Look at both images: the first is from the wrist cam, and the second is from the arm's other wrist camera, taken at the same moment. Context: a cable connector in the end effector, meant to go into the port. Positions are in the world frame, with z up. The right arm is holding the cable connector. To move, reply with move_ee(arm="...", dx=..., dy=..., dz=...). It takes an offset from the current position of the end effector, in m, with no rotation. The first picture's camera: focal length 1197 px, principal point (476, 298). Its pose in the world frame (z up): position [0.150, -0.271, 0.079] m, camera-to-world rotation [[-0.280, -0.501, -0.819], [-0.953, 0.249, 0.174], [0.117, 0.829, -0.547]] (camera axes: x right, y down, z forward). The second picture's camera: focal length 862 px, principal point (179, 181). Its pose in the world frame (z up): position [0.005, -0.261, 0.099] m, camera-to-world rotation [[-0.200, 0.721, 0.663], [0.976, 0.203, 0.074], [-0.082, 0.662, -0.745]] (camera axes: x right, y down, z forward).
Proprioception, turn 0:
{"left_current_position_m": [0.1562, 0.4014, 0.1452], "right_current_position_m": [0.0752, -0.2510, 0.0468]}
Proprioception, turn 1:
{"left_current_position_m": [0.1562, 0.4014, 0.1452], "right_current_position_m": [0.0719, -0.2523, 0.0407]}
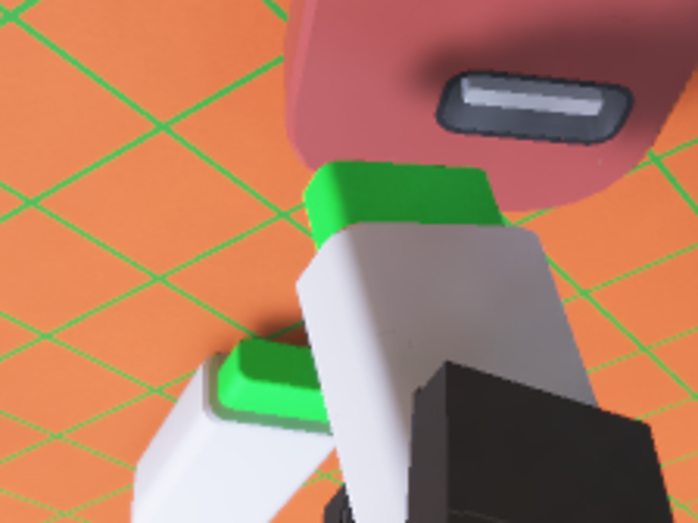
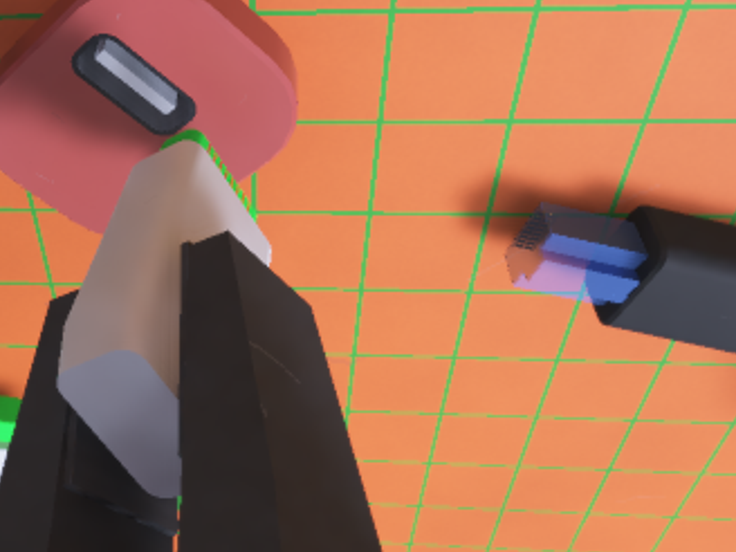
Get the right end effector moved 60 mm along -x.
move_ee(arm="right", dx=-0.0600, dy=0.0000, dz=0.0000)

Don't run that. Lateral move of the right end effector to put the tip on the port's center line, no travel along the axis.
move_ee(arm="right", dx=-0.0057, dy=-0.0118, dz=0.0000)
